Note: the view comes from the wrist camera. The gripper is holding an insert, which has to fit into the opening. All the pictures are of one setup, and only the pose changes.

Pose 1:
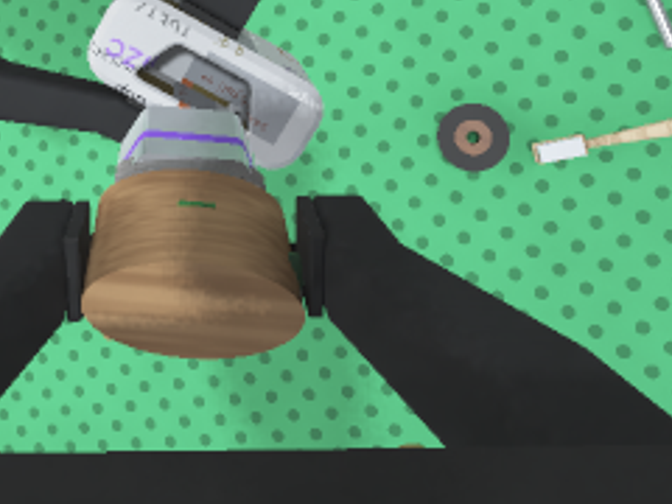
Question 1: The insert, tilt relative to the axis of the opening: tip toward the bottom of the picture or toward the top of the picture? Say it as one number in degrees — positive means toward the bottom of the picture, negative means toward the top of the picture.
-9.5
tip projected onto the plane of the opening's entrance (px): [189, 109]

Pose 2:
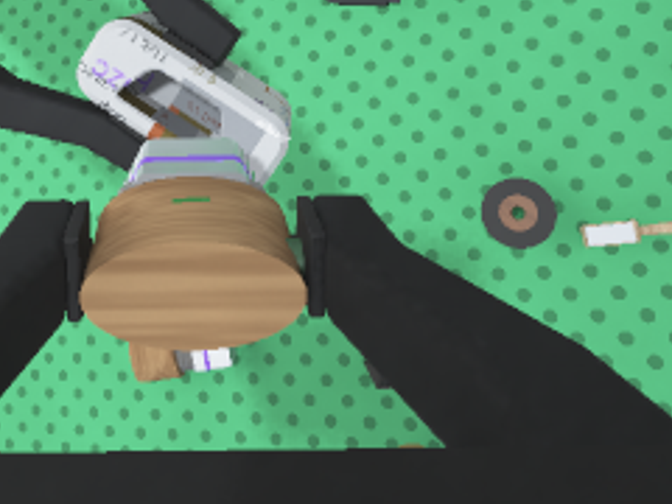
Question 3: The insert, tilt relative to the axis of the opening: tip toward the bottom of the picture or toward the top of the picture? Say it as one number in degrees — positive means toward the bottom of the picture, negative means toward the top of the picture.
-5.2
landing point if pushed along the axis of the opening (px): [207, 133]

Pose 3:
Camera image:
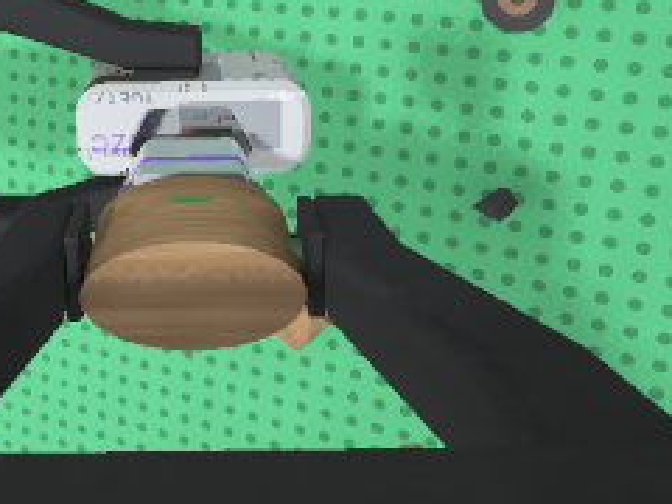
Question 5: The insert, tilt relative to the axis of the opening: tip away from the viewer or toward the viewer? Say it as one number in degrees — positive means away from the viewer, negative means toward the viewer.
0.0
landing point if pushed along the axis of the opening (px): [190, 133]

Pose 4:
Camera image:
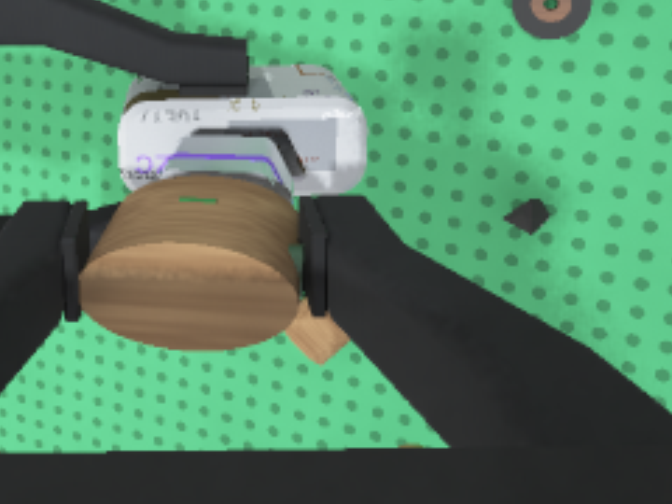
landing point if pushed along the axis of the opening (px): [224, 146]

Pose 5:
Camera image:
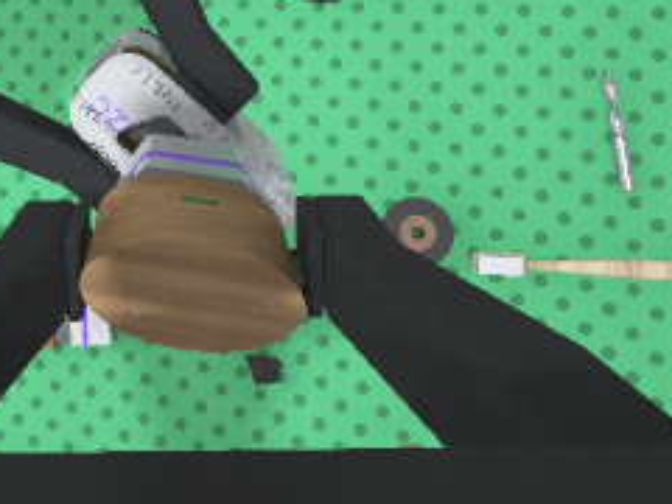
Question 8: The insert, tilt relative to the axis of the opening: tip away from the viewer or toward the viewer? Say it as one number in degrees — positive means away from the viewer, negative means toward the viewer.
0.0
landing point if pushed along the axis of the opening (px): [189, 155]

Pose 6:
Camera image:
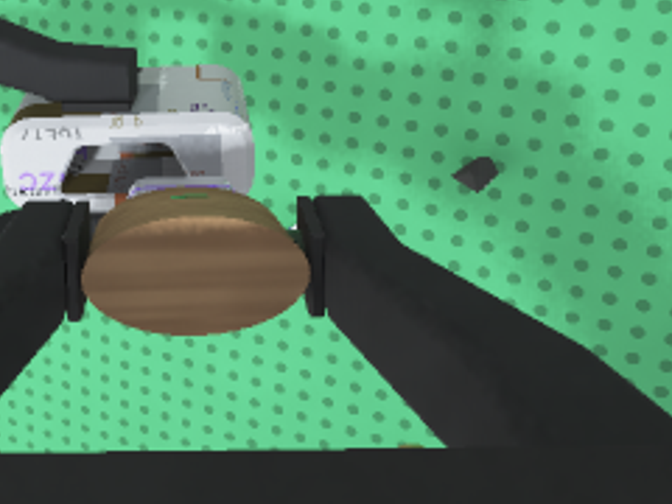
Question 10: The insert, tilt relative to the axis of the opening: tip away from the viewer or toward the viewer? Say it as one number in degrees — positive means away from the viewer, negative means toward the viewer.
+17.3
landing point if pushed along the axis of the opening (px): [180, 188]

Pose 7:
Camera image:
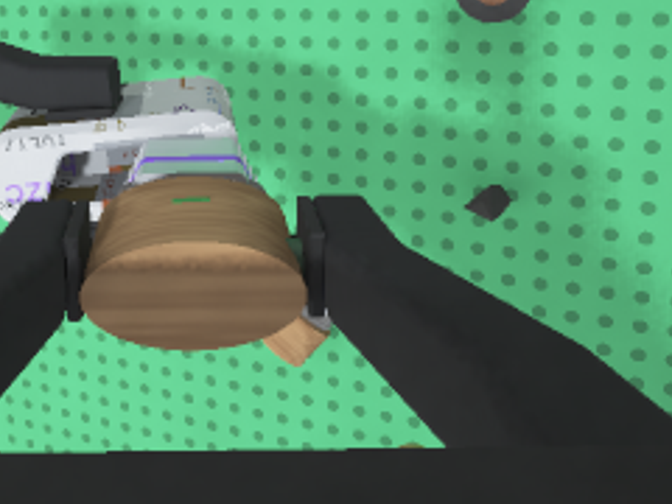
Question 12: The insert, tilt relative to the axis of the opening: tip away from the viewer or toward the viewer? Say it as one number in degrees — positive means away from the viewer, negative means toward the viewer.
0.0
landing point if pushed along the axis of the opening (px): [190, 156]

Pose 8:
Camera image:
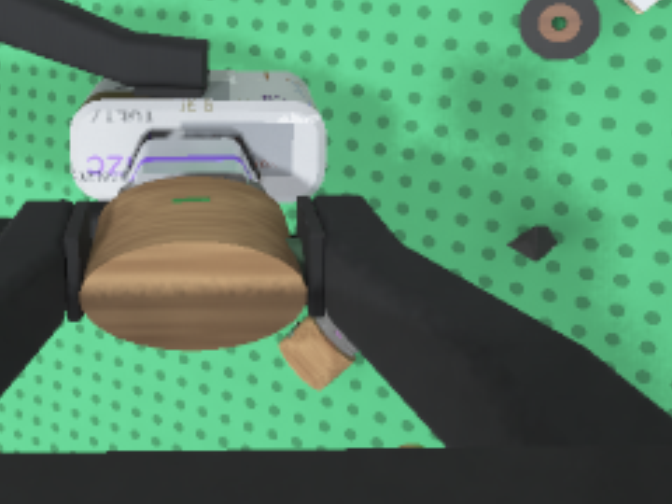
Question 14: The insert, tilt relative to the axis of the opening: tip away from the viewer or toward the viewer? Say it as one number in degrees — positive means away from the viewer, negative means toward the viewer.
-1.3
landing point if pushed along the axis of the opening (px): [191, 157]
